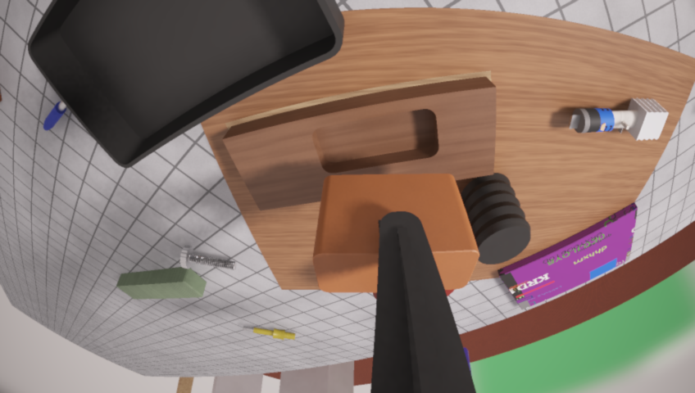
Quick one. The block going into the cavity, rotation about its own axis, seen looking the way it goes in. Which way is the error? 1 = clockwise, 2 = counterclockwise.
1
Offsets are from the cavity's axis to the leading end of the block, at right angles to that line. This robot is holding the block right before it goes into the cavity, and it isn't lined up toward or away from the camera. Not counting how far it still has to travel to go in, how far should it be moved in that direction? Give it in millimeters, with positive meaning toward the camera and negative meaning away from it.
+12 mm
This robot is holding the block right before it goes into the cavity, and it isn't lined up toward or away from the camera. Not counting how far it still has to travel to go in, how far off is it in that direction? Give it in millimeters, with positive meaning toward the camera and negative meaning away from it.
-12 mm
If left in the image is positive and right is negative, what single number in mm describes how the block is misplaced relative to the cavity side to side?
-4 mm
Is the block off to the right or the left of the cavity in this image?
The right
